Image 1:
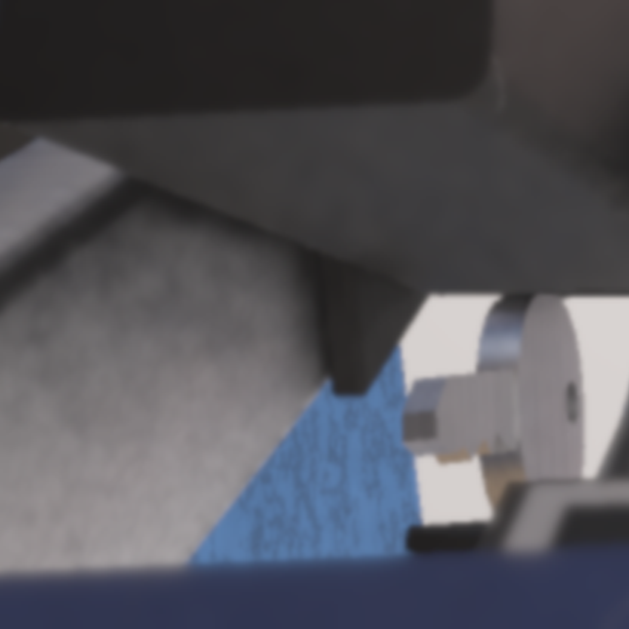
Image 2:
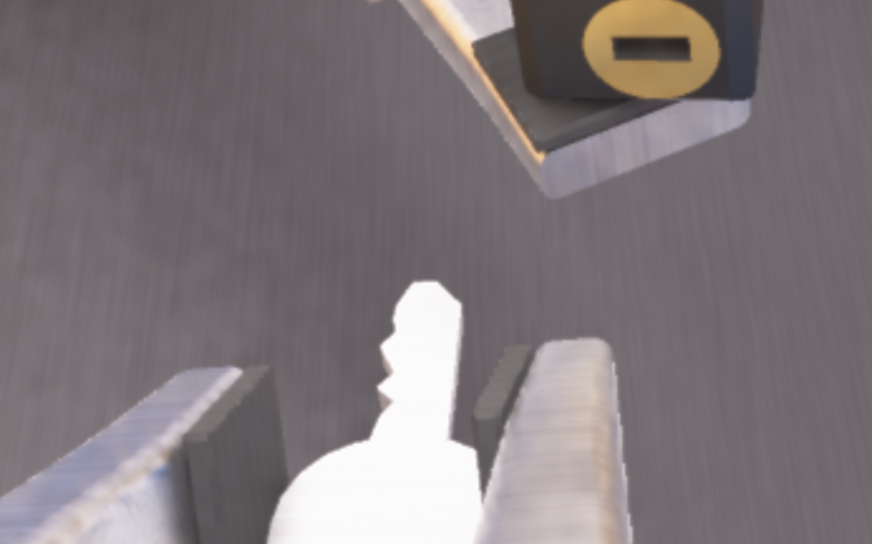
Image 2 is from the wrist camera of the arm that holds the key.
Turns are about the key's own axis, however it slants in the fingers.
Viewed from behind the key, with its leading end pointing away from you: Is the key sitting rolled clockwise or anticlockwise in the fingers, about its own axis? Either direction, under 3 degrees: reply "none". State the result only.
Clockwise
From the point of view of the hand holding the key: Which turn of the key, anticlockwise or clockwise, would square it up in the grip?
Anticlockwise
